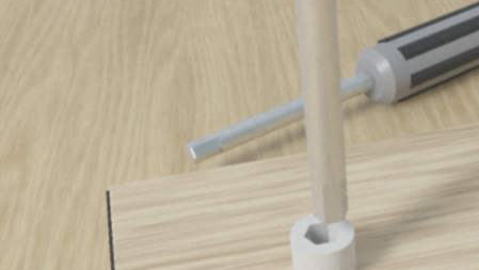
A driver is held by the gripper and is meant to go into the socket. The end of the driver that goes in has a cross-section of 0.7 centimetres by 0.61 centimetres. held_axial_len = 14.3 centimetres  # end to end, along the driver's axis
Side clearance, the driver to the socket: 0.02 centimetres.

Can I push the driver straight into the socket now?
No. Shift the driver 2.1 mm to the left and 0.5 mm further from the camera. Then push it straight in.
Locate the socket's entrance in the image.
[321, 233]
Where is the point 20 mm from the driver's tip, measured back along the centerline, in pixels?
[325, 132]
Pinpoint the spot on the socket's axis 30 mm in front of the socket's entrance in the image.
[312, 108]
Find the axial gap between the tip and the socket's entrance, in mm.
4.8
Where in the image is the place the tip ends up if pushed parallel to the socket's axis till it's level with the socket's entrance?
[332, 233]
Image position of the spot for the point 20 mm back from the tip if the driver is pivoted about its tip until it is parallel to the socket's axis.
[325, 132]
